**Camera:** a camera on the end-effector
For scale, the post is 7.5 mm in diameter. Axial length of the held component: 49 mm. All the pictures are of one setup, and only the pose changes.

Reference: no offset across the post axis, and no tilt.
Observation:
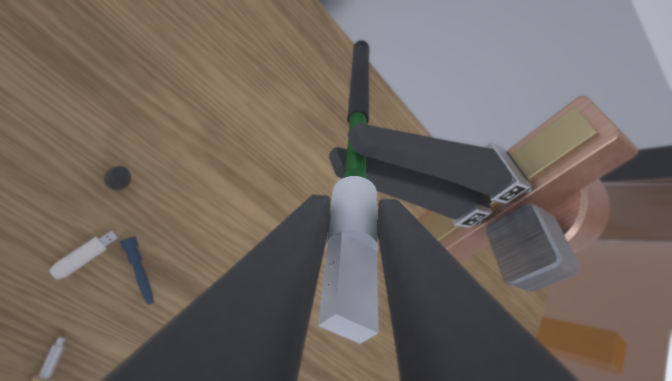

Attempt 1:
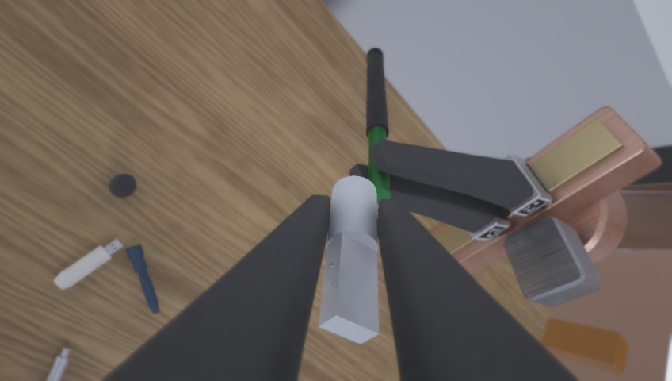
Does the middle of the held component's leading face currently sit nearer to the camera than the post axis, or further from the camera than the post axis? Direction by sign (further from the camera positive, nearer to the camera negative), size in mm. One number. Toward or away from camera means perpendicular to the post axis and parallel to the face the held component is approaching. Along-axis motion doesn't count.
-2

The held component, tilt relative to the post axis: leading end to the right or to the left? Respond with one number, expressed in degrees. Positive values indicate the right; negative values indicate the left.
0

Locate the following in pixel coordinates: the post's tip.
(379, 196)

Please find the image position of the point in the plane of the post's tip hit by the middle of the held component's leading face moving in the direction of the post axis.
(354, 191)

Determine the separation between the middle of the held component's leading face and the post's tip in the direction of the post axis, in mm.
0 mm
